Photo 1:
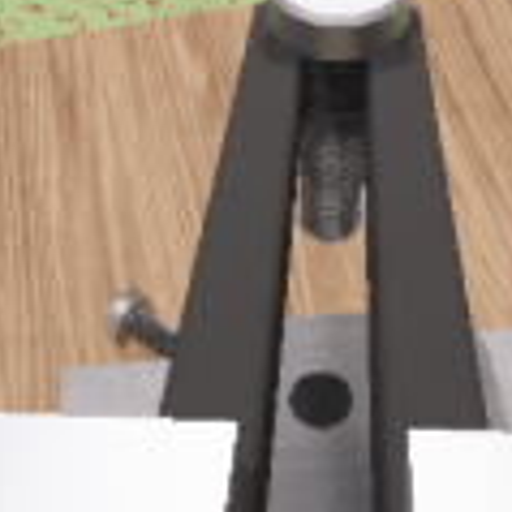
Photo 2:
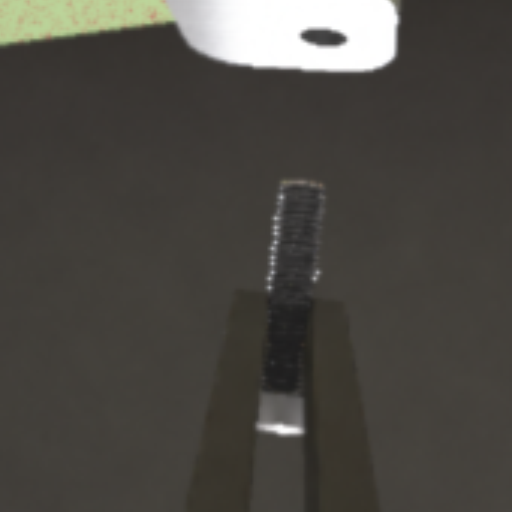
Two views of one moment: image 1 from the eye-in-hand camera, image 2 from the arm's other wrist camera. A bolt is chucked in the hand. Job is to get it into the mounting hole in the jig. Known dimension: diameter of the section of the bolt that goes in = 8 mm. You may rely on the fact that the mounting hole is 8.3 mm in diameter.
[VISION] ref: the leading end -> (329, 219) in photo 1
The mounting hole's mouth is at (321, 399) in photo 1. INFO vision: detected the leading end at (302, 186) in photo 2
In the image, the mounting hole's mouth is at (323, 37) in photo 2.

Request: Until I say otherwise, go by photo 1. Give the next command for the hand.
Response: Shift the bolt 12.1 mm to the near side. Then guide it straight in.
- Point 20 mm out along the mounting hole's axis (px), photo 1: (324, 307)
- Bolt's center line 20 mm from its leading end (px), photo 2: (289, 304)
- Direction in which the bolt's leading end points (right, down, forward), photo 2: [0.11, -0.99, 0.13]
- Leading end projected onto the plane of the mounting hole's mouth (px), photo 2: (316, 66)
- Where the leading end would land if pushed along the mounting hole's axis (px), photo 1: (326, 318)
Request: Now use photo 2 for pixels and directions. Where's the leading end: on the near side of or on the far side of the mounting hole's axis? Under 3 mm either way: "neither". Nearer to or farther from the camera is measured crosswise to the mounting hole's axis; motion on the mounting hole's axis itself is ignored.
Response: Far side
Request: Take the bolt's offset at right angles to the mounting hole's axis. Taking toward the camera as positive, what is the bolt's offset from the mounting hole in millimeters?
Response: -12.1 mm
